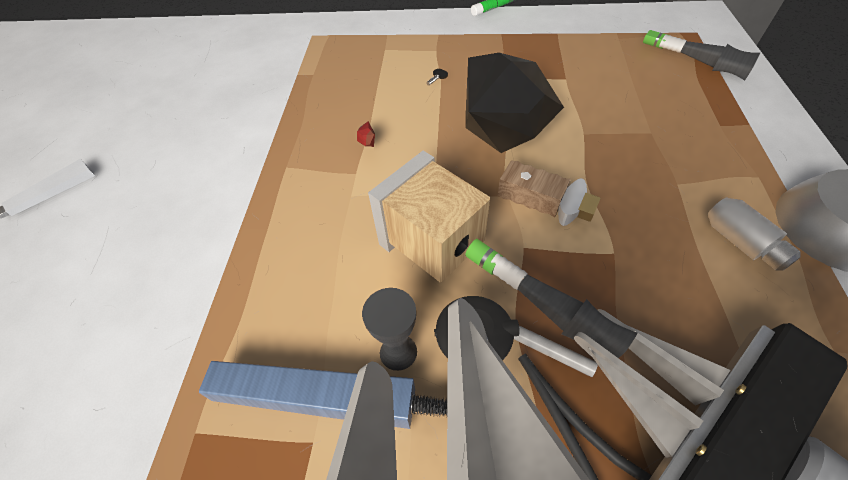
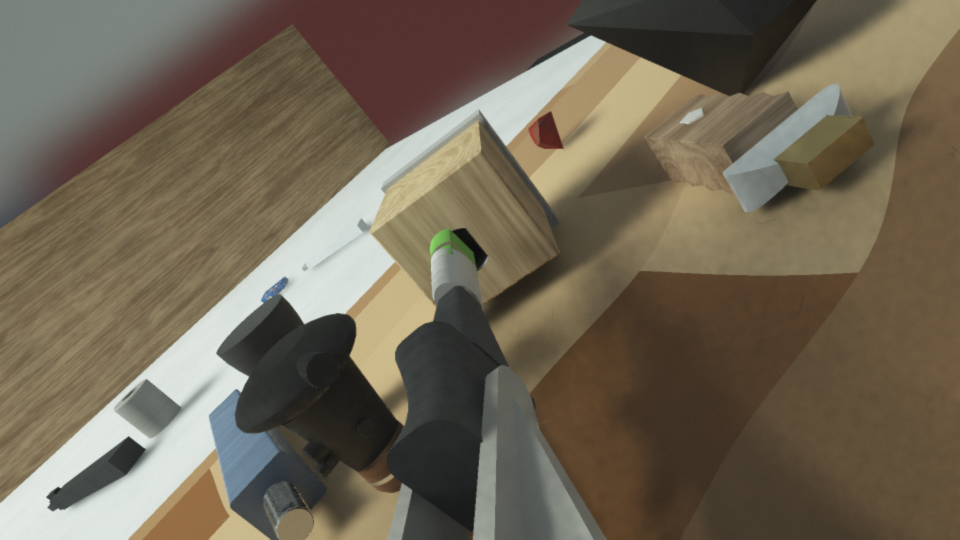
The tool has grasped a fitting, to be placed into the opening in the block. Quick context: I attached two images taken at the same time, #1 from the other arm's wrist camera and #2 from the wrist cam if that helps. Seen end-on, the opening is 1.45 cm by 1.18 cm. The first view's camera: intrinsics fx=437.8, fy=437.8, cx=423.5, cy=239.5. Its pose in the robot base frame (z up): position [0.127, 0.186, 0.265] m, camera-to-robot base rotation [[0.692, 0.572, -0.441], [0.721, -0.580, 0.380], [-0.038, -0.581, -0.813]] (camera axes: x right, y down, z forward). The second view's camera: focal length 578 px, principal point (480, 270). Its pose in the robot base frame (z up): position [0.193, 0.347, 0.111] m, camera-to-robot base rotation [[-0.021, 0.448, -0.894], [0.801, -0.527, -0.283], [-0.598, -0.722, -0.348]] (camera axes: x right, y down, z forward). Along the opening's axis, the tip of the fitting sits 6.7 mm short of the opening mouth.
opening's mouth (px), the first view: (463, 245)
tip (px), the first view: (472, 247)
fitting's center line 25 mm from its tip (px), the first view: (509, 272)
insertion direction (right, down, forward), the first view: [-0.73, -0.54, 0.42]
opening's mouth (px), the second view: (464, 251)
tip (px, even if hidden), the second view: (451, 247)
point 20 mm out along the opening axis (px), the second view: (464, 280)
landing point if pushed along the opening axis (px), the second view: (452, 239)
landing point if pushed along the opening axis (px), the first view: (462, 240)

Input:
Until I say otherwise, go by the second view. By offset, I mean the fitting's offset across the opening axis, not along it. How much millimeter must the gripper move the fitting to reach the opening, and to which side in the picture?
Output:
4 mm to the right

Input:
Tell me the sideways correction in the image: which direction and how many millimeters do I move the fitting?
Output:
Right, 4 mm

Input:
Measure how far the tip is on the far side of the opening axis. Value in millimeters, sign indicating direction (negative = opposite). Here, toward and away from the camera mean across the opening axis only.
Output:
-4

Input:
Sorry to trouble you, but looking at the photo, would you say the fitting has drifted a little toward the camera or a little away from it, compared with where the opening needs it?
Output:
toward

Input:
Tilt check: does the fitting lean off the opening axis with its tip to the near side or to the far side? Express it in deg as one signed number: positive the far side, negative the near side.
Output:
-1

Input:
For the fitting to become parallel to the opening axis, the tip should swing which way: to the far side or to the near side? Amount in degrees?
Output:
far side, 1 deg

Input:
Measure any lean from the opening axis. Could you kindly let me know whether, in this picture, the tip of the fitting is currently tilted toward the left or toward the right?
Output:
The tip is tilted toward the left.

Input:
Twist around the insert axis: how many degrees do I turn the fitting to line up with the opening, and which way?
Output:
5°, clockwise

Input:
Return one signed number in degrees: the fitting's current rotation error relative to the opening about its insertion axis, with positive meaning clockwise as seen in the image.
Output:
-5
